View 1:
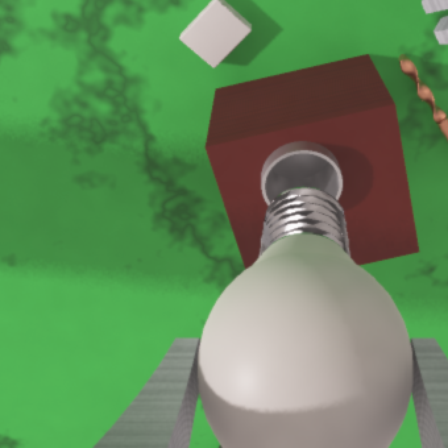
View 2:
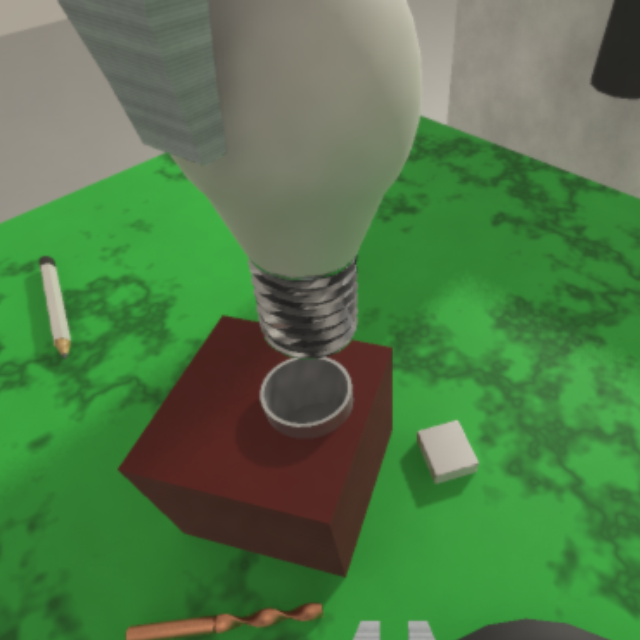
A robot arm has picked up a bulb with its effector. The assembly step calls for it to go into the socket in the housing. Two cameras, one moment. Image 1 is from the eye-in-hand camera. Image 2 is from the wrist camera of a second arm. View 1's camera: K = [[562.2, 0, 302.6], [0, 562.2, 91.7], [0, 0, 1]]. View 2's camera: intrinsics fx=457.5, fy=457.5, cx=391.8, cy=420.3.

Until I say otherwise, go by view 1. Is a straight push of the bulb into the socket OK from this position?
Not yet. Swing the bulb's tail end 4° right and 3° away from the camera, pivoting on its leading end. Move the bulb 0.7 mm right and 5.8 mm away from the camera. Then slide it straight in.
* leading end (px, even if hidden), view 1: (304, 220)
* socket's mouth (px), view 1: (302, 186)
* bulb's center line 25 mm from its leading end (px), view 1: (304, 271)
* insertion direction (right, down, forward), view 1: [-0.07, -0.40, 0.92]
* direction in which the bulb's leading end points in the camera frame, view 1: [0.00, -0.35, 0.94]
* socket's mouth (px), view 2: (306, 389)
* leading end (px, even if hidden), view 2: (309, 328)
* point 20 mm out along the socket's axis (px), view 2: (295, 346)
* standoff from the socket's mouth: 28.4 mm
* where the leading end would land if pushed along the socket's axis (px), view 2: (323, 392)
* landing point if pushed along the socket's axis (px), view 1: (298, 172)
